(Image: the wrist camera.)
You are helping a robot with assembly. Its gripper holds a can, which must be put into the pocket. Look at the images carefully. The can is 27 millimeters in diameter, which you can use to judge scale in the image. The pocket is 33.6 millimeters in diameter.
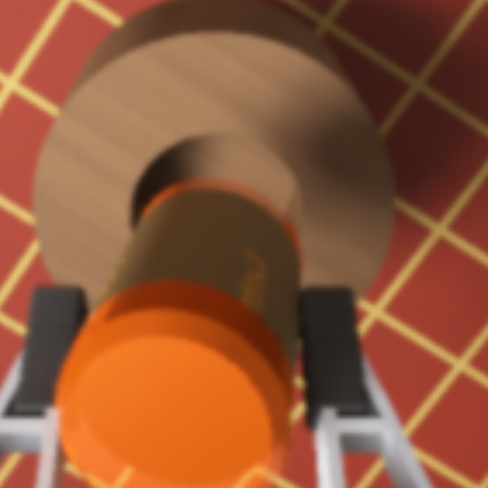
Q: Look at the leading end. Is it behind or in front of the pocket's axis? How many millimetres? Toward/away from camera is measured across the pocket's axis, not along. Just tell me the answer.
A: 6.7 mm in front
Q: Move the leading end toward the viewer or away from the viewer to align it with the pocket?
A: away
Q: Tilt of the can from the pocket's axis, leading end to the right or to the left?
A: right
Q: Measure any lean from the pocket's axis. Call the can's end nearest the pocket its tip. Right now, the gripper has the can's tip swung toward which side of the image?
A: Right
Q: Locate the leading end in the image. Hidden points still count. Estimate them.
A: (217, 253)
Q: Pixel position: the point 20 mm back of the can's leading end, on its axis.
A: (198, 321)
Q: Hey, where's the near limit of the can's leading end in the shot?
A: (215, 185)
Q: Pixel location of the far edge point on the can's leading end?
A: (220, 319)
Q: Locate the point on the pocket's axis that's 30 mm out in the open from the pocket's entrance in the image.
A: (220, 301)
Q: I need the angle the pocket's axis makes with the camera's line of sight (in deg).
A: 26
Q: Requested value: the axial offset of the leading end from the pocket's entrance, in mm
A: 27.3
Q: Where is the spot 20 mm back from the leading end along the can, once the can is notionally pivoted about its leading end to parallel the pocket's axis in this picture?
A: (221, 325)
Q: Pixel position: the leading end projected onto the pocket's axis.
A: (219, 291)
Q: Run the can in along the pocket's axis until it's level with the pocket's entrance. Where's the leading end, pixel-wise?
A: (214, 183)
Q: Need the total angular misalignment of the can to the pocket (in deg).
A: 9
